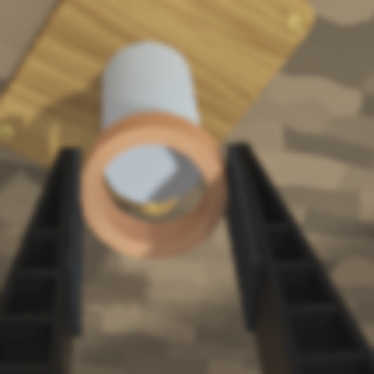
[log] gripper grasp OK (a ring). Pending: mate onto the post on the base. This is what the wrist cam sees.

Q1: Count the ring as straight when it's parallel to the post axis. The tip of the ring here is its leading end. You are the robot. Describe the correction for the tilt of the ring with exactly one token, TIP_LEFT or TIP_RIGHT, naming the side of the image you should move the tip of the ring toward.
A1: TIP_LEFT
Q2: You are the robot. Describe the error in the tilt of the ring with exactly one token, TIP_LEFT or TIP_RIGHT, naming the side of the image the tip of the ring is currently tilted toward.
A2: TIP_RIGHT
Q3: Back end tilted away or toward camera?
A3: toward
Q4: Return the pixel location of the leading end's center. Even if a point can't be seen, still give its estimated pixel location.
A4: [155, 176]
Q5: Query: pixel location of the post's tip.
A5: [154, 163]
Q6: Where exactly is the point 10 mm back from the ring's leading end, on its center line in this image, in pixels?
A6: [153, 195]
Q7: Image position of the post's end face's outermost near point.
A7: [150, 120]
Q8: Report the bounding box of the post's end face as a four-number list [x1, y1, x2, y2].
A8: [104, 120, 204, 202]
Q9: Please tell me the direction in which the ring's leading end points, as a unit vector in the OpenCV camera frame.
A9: [0.08, -0.35, 0.94]
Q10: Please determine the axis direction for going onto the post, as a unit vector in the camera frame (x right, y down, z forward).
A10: [-0.02, -0.53, 0.85]
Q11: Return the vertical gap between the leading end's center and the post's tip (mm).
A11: 5
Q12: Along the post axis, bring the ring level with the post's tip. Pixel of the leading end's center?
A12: [154, 162]
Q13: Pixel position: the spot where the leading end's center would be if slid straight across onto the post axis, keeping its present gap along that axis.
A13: [155, 176]
